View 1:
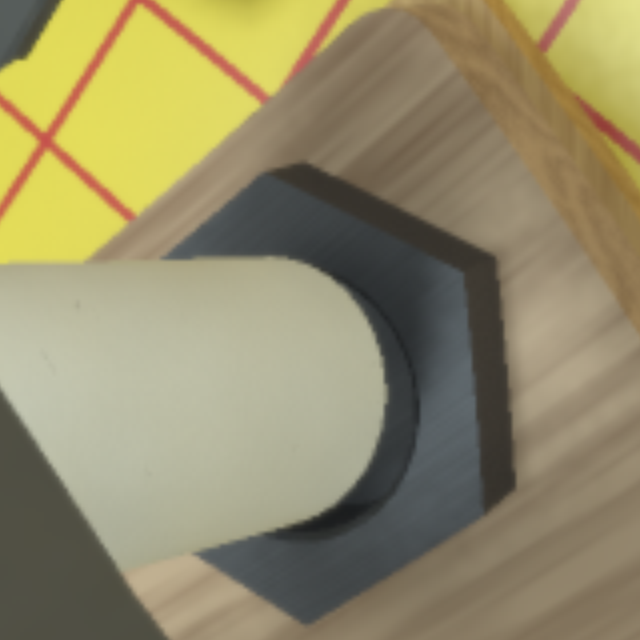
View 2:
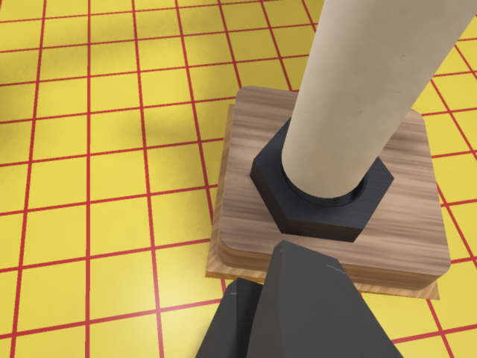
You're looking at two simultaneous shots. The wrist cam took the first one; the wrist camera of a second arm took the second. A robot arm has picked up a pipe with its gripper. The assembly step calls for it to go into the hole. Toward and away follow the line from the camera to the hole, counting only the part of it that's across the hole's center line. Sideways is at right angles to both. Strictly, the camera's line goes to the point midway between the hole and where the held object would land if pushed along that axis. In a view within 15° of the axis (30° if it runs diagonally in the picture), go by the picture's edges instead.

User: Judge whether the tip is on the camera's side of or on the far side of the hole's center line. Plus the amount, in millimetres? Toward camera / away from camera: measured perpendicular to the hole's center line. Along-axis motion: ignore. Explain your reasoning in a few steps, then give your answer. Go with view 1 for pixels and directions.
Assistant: View 1: tip at (265, 392), hole at (289, 404)
View 2: tip at (323, 159), hole at (324, 168)
Let g be the gap along the axis, d the offset away from view 1's camera, and s the offset downward in view 1
s ≈ -2.3 mm
In view 1 it looks 1.7 mm out along the axis: 0.48 g + 0.87 d + 0.01 s = 1.7
In view 2 it looks -1.7 mm across the axis (right is positive): 0.98 d - 0.21 s = -1.7
Solving: g = 7.6 mm, d = -2.2 mm
Answer: Camera's side, 2.2 mm

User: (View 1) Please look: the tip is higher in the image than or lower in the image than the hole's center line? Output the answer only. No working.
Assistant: Higher

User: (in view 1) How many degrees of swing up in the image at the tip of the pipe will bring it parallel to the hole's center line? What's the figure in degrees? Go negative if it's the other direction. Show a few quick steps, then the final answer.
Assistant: Tip at (265, 392)
30 mm back along its center line: (107, 416)
If it were straight, that would be at (117, 460)
The difference has a component of 44.6 px up in the image
At about 10.85 px/mm, that's 44.6 / 10.85 = 4.1 mm
Its rear end leans asin(4.1 / 30) = 8° that way, so its tip points down in the image
Answer: 8

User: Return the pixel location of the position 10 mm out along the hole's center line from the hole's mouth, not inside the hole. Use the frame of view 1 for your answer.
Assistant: (247, 424)

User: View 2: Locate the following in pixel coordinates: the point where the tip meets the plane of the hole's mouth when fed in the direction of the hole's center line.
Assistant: (317, 172)

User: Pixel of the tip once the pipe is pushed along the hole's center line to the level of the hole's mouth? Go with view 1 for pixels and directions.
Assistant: (297, 377)
